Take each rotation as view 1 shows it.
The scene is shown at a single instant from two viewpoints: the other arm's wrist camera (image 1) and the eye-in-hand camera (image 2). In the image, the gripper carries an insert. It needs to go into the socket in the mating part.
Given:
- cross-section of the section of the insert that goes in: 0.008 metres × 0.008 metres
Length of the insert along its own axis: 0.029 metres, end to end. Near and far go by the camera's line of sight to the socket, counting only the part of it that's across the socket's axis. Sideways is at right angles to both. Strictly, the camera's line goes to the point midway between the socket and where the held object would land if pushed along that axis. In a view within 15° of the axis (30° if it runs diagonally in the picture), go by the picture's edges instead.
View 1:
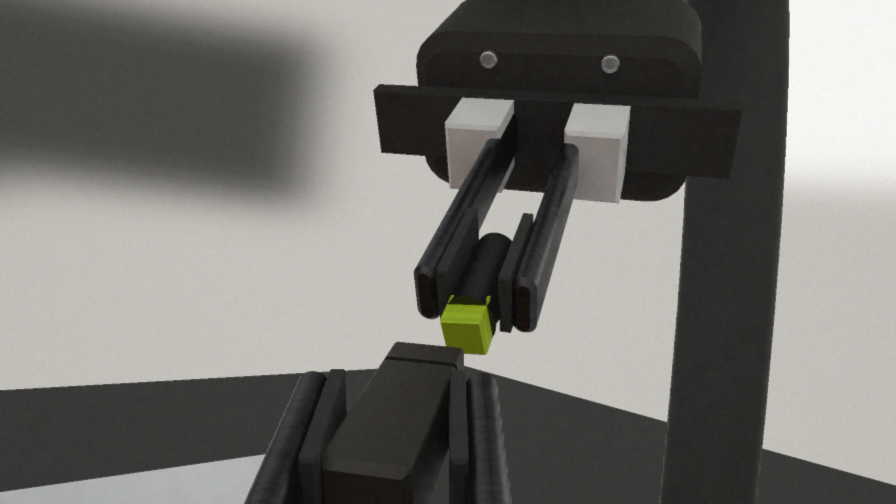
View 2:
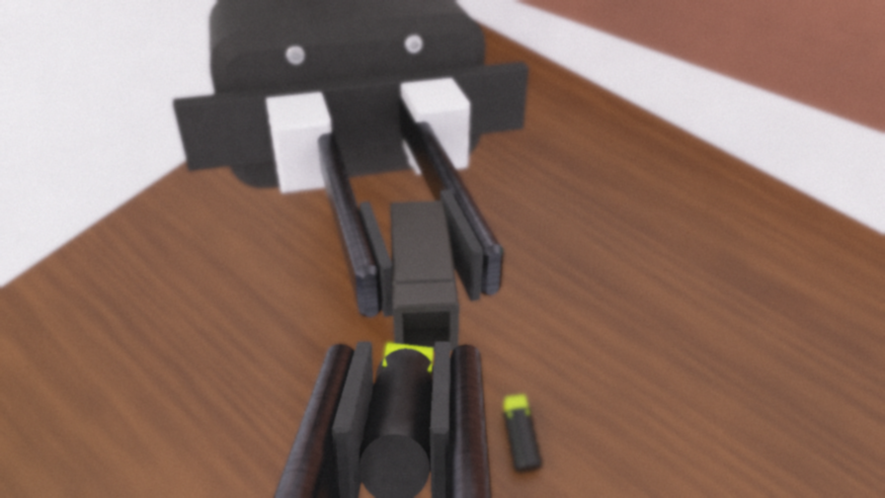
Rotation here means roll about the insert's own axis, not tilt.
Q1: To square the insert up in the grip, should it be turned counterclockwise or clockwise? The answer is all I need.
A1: Clockwise

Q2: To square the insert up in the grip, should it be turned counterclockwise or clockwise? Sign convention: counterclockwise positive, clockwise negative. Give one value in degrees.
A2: -6.9

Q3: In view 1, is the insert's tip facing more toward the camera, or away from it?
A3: Toward
